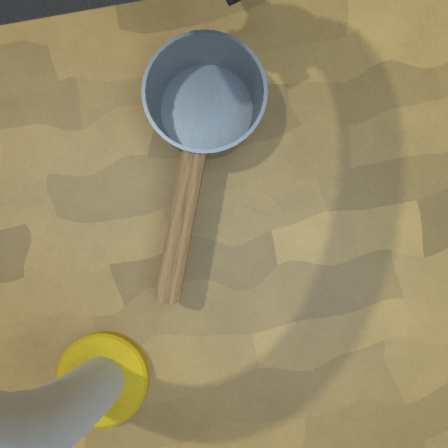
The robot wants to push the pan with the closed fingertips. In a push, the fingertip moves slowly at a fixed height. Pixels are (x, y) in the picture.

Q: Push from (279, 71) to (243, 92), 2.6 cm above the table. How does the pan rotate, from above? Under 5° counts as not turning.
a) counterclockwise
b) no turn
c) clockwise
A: b

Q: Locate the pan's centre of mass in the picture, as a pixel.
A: (203, 114)
